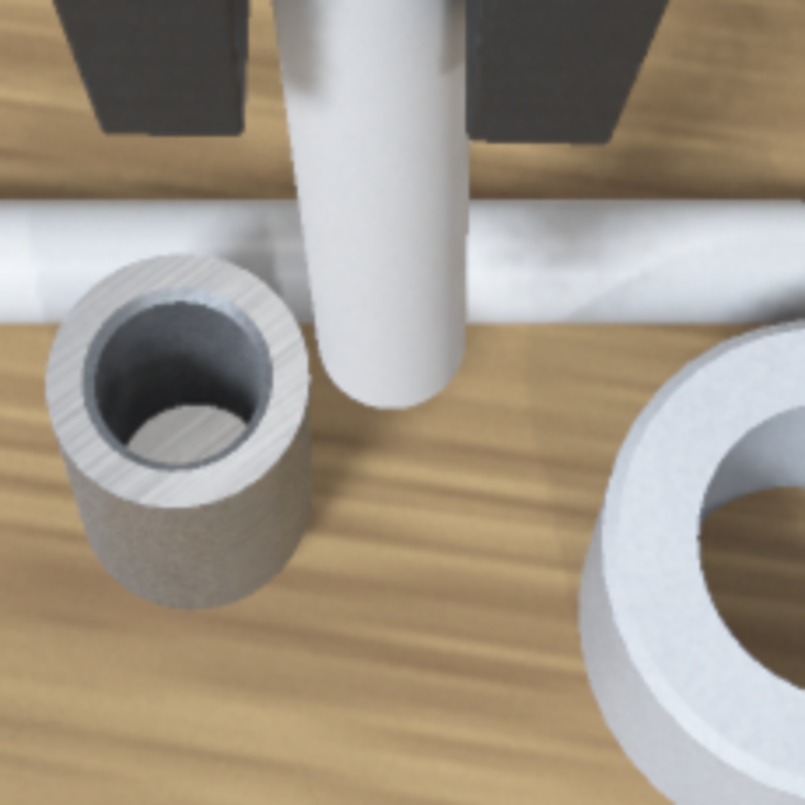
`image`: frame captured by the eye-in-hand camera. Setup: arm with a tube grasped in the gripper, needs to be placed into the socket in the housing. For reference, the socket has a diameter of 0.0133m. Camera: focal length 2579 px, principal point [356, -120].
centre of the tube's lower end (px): [391, 336]
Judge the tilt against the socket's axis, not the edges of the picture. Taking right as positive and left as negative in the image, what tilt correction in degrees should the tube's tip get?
-2.3°
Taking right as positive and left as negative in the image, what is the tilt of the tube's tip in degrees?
2.3°
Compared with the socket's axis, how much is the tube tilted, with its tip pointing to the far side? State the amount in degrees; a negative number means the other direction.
0.8
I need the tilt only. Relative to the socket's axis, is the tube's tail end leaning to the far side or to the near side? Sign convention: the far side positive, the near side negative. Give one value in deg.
-0.8
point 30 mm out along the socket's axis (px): [154, 235]
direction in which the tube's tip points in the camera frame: [0.03, 0.48, 0.88]
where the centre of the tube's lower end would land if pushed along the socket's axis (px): [389, 379]
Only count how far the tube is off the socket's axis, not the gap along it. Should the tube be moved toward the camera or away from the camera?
away from the camera
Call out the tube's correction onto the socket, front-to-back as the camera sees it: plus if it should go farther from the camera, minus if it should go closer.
+1 mm
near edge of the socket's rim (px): [180, 459]
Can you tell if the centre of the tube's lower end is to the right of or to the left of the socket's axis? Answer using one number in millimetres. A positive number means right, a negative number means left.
17
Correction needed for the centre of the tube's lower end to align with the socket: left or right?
left
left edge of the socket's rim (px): [93, 382]
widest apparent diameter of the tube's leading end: 148 px
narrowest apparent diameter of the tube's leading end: 141 px
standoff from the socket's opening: 10 mm
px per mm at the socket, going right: 12.7
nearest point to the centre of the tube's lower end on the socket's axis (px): [170, 333]
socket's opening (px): [177, 377]
